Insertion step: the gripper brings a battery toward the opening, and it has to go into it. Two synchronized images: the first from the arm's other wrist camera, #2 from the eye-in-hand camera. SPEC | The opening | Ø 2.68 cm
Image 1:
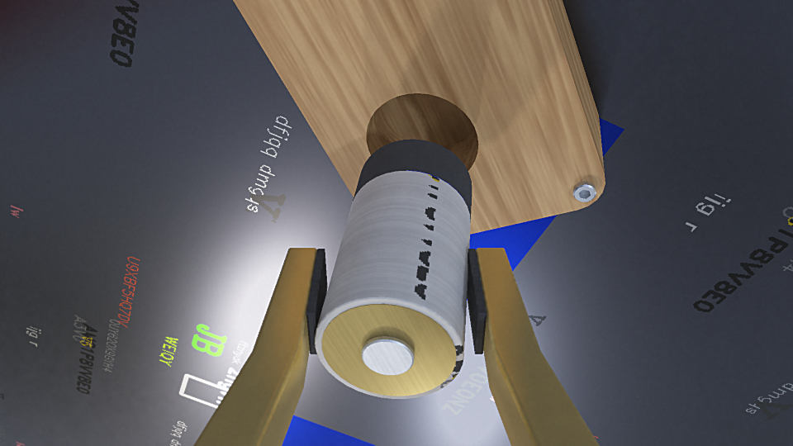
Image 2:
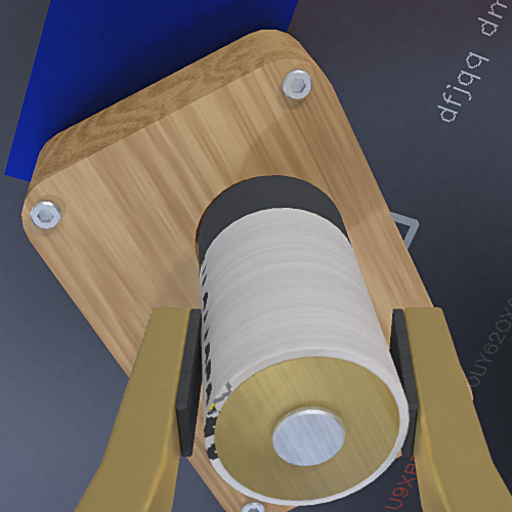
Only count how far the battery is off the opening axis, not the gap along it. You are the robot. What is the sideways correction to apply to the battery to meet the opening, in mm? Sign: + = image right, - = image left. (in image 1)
-1 mm
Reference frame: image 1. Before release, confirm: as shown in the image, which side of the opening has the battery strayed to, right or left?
Right
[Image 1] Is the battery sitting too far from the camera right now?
Yes
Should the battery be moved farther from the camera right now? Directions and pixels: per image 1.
No
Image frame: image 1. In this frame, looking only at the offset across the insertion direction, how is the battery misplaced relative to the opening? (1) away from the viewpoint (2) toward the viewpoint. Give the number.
1
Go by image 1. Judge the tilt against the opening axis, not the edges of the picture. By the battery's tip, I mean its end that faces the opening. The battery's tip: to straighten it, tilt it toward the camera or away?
Toward, by 4°.
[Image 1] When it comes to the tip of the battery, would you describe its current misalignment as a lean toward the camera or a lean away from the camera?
Away
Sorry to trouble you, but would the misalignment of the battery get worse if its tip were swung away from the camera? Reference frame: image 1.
Yes
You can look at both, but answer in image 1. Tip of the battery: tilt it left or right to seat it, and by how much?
Right by 2°
